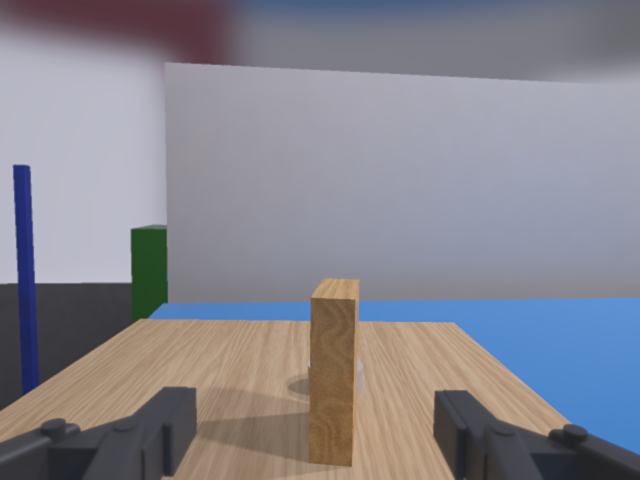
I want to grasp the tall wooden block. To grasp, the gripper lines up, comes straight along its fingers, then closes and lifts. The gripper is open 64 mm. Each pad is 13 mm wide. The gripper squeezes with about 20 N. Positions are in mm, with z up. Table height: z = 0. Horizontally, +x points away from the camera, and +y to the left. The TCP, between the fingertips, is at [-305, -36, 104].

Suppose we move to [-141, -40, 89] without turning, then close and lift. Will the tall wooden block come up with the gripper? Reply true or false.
true

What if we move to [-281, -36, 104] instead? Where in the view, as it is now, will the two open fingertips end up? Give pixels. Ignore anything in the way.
[217, 376] and [414, 378]

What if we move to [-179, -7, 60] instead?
[210, 380] and [323, 381]
